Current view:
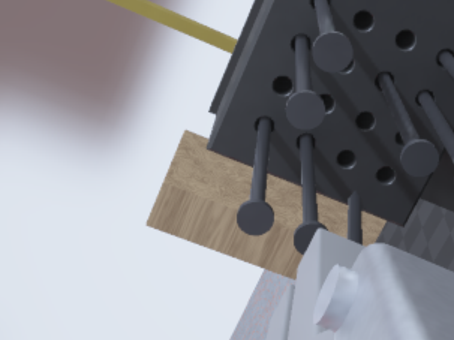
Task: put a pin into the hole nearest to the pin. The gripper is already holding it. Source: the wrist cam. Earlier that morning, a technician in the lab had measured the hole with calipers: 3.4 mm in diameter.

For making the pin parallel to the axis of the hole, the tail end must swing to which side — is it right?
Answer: Yes

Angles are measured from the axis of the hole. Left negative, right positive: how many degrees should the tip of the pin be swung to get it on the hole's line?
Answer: -5°

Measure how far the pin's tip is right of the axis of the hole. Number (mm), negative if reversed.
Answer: 0.4

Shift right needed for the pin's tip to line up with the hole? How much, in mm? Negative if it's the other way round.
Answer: -0.4

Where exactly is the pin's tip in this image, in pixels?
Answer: [355, 191]

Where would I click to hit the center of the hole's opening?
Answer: [346, 159]

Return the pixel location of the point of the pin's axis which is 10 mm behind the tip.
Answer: [354, 220]

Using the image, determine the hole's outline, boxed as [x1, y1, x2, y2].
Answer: [337, 150, 355, 168]

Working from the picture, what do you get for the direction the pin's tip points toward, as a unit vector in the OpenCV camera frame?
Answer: [0.02, -0.40, 0.92]

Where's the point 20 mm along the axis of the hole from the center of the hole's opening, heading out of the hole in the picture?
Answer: [355, 205]

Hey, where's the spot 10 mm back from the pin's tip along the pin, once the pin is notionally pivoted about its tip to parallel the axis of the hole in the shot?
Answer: [360, 218]

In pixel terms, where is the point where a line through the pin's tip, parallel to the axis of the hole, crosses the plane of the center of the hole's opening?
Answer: [349, 160]

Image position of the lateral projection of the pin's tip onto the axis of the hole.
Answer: [352, 190]
